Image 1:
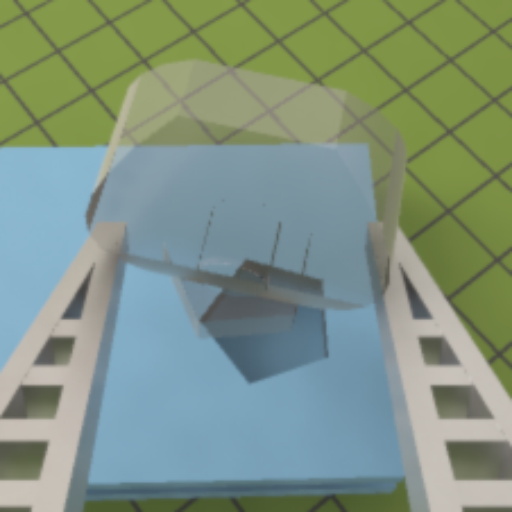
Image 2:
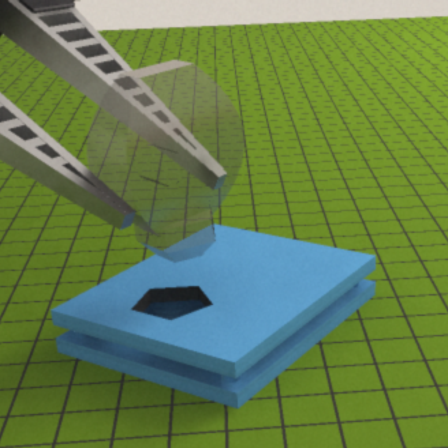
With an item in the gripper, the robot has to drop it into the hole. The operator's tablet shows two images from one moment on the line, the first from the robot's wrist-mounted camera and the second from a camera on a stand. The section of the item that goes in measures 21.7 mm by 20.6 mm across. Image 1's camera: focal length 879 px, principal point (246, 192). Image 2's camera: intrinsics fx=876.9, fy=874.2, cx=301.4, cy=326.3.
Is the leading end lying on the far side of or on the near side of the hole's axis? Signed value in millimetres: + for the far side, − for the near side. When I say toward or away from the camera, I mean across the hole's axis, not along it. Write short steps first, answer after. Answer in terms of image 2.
Image 2: leading end at (181, 252), hole at (172, 301)
Image 1: leading end at (235, 290), hole at (269, 318)
Let g be the gap along the axis, d the offset away from image 2's camera, and s the offset to the right in image 2
s ≈ 3.6 mm
In image 2 it looks 12.9 mm out along the axis: 0.91 g + 0.42 d = 12.9
In image 1 it looks 3.7 mm out along the axis: 0.37 g - 0.7 d + 0.61 s = 3.7
Solving: g = 12.2 mm, d = 4.3 mm
Final answer: 4.3

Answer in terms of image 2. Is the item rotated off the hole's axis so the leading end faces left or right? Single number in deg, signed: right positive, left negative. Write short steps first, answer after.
Leading end at (181, 252)
30 mm back along its center line: (167, 145)
If it were straight, that would be at (170, 143)
The difference has a component of 3.5 px left
At about 3.98 px/mm, that's 3.5 / 3.98 = 0.9 mm
Its upper end leans asin(0.9 / 30) = 2° that way, so its leading end points right
Final answer: 2

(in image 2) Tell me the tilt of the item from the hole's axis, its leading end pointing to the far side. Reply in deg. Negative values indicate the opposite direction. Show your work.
If it were straight, the item would be seen about 68° from end-on
It's seen about 66° from end-on
Its upper end leans 68 - 66 = 2° to the near side, so its leading end points to the far side
Final answer: 2

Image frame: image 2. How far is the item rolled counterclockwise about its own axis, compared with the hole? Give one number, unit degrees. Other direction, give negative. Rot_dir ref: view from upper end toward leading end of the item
-13

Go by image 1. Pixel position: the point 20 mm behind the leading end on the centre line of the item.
(244, 230)

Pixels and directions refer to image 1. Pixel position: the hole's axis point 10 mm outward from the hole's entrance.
(271, 295)

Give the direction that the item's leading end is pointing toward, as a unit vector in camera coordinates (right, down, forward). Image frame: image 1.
[-0.07, 0.50, 0.86]

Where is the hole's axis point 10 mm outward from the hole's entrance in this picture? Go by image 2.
(169, 267)

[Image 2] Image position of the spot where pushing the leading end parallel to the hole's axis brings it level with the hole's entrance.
(185, 293)

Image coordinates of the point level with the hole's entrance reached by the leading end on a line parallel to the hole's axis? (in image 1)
(235, 319)

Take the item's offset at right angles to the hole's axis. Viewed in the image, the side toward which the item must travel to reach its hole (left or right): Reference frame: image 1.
Right

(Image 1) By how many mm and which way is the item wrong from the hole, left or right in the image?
5.6 mm left
